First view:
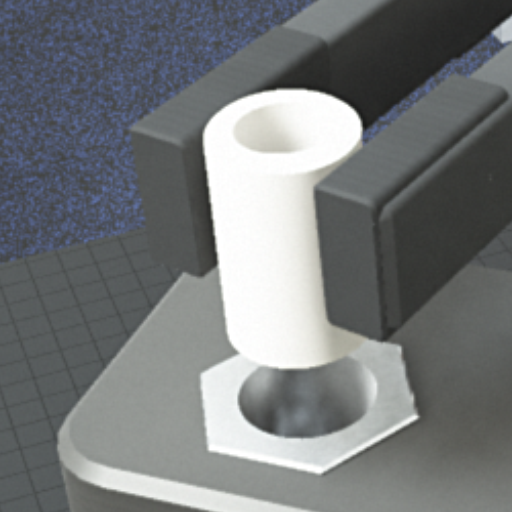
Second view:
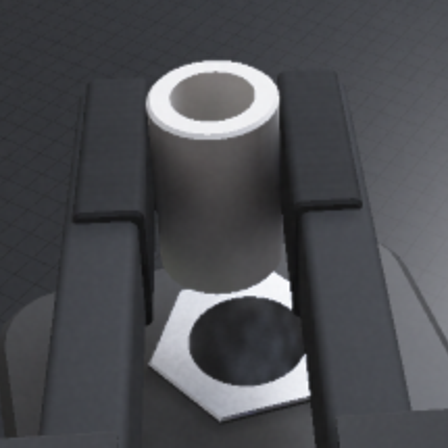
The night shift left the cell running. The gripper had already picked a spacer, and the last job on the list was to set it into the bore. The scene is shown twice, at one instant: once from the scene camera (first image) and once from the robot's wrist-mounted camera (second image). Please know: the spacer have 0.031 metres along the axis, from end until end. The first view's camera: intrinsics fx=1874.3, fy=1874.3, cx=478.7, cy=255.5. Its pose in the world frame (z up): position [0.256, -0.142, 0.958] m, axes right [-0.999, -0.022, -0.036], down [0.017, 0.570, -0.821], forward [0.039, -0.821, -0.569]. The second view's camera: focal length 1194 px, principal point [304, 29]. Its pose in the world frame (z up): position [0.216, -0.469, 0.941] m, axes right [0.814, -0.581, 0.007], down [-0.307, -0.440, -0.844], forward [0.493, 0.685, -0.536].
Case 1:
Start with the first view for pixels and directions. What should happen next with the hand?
Move the spacer 5 mm away from the viewer. Then slide it straight in.
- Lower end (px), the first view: [301, 322]
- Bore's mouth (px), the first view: [307, 393]
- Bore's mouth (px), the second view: [248, 339]
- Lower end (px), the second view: [222, 250]
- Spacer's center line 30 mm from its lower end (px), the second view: [212, 99]
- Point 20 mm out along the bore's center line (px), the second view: [245, 249]
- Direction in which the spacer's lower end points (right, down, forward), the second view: [0.01, 0.84, 0.54]
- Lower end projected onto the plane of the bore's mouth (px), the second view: [225, 323]
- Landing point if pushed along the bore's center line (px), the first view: [312, 417]
